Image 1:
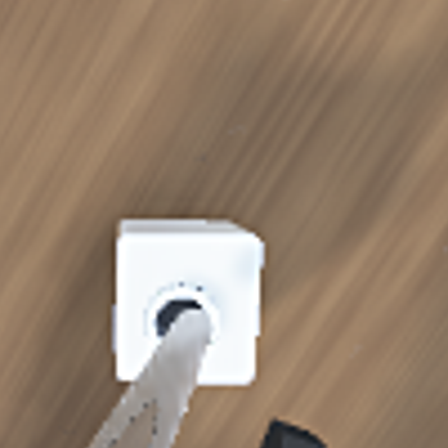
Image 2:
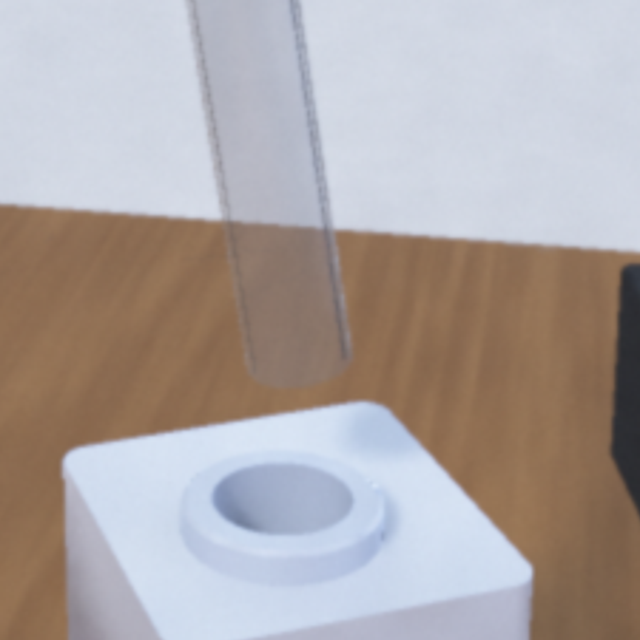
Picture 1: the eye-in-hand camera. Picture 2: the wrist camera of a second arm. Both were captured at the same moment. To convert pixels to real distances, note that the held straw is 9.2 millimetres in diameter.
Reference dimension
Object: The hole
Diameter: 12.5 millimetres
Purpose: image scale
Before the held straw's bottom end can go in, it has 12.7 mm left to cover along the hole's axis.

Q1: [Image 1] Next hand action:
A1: Tilt the held straw's rear end 9° right, pivoting on its tip. Shift the held straw 1.7 mm left. Then slide it straight in.
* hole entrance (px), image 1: (181, 323)
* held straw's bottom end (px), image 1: (193, 329)
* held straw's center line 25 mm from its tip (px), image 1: (183, 349)
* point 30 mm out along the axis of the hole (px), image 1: (192, 348)
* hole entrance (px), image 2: (282, 498)
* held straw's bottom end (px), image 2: (299, 361)
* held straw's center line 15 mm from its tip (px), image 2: (275, 205)
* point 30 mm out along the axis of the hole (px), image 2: (287, 180)
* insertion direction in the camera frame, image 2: [0.00, 0.96, 0.29]
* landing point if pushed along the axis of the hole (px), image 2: (297, 490)
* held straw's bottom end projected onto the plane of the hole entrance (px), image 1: (189, 320)
